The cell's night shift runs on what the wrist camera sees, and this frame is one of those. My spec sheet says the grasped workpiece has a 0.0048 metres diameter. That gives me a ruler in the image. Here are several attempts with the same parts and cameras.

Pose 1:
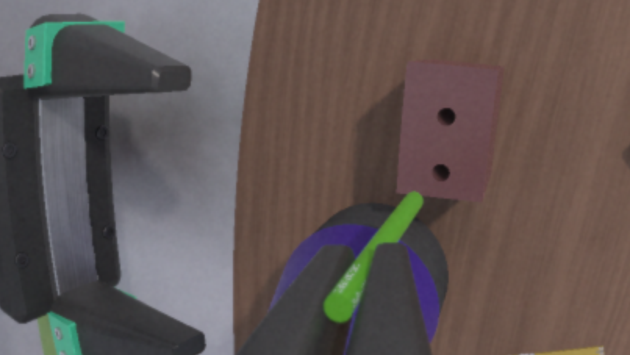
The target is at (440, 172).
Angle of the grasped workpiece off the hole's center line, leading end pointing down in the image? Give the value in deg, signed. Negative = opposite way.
0.0

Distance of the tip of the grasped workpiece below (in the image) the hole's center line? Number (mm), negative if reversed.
2

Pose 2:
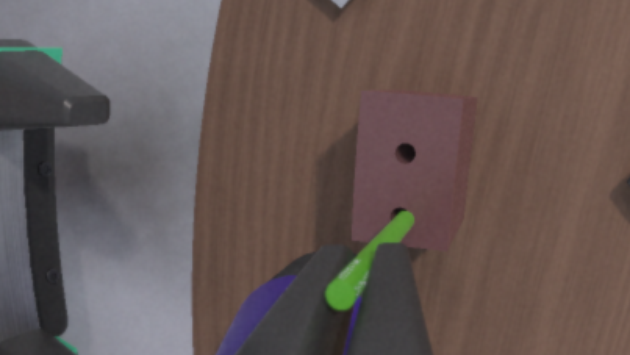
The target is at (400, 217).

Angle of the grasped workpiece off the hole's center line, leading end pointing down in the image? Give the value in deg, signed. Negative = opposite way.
2.6

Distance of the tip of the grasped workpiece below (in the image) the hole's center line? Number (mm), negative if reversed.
0

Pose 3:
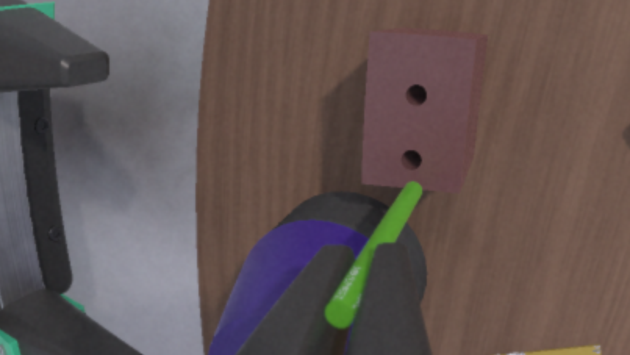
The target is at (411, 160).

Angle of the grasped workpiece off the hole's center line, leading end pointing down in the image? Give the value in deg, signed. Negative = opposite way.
0.0

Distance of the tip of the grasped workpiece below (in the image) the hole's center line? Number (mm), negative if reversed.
7

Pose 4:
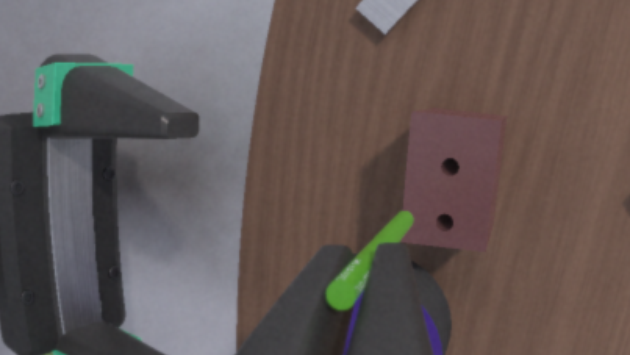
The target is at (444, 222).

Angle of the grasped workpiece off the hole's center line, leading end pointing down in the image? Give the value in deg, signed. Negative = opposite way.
2.1

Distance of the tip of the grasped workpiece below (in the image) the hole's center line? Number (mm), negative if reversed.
-6

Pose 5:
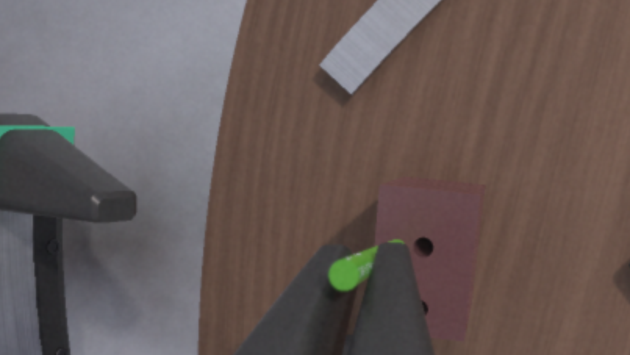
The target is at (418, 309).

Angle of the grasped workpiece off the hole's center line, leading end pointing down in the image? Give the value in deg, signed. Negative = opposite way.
6.6

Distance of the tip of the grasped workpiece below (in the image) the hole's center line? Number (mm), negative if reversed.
-17

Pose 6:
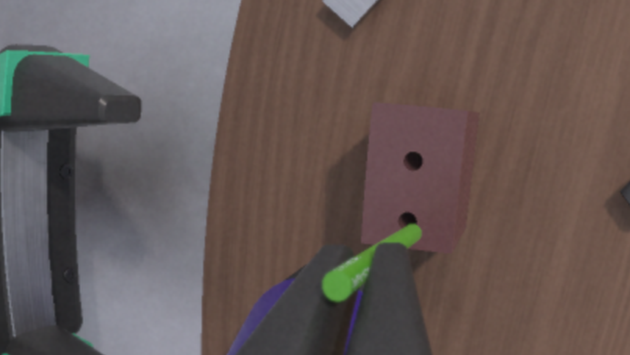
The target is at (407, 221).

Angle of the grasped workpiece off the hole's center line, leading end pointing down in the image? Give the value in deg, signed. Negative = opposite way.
4.2

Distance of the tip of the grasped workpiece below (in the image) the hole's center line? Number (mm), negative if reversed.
1

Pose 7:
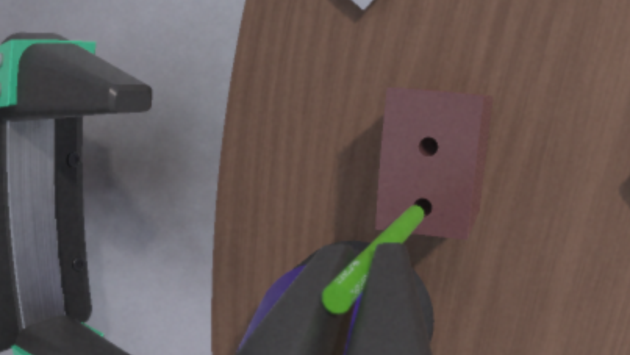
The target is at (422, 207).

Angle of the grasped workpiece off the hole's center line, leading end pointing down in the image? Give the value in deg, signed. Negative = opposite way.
0.3

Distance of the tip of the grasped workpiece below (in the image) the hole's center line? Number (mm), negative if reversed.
0

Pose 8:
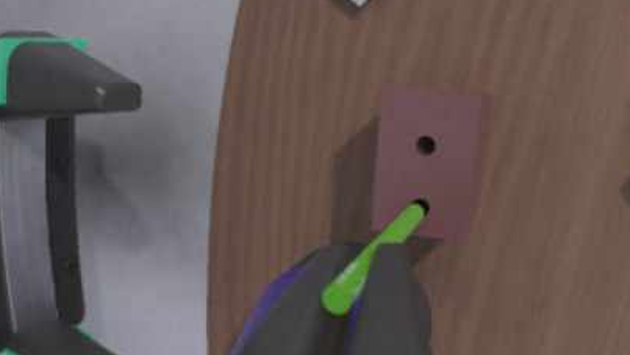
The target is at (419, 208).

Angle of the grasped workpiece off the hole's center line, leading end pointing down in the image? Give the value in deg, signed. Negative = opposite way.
0.0

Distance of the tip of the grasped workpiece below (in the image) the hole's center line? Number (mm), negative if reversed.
0
